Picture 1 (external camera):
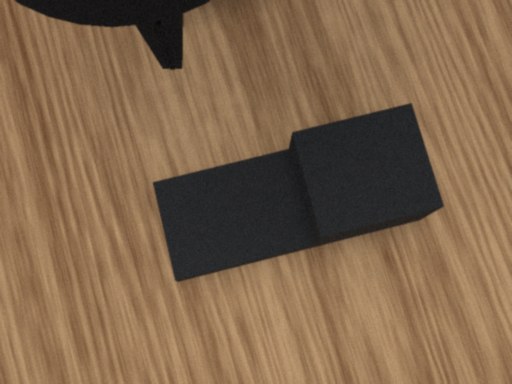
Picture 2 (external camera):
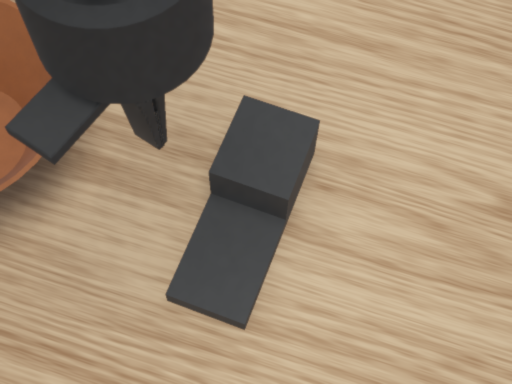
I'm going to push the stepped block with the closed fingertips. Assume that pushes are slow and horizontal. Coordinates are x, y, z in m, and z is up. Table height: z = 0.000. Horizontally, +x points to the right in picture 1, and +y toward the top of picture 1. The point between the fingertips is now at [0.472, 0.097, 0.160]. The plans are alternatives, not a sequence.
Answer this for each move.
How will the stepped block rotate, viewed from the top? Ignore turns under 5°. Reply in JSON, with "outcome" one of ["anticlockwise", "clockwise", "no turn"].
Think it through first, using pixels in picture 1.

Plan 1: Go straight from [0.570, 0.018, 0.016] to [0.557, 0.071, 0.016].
Center of mass: [324, 189]
Path: [394, 308] to [364, 207]
Looking along the push, its line passes 0.019 m right of the center of mass.
Pushing on the right turns it counterclockwise.
Answer: {"outcome": "anticlockwise"}

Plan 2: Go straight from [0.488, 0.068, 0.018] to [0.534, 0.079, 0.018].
Center of mass: [324, 189]
Path: [233, 212] to [322, 190]
Looking along the push, its line passes 0.001 m right of the center of mass.
That leaves almost no lever to turn it.
Answer: {"outcome": "no turn"}

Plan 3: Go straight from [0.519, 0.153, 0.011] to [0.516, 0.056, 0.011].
Center of mass: [324, 189]
Path: [290, 64] to [288, 236]
Looking along the push, its line passes 0.018 m right of the center of mass.
Pushing on the right turns it counterclockwise.
Answer: {"outcome": "anticlockwise"}

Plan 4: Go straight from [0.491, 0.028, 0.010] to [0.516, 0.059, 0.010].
Center of mass: [324, 189]
Path: [240, 289] to [287, 231]
Looking along the push, its line passes 0.002 m left of the center of mass.
The fingertip meets that side 53° from head-on, so it slides along it, and the force ends up left of the center of mass.
That turns it clockwise.
Answer: {"outcome": "clockwise"}

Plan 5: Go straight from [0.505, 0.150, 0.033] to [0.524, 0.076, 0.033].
Center of mass: [324, 189]
Path: [268, 52] to [305, 191]
Looking along the push, its line passes 0.011 m right of the center of mass.
Pushing on the right turns it counterclockwise.
Answer: {"outcome": "anticlockwise"}
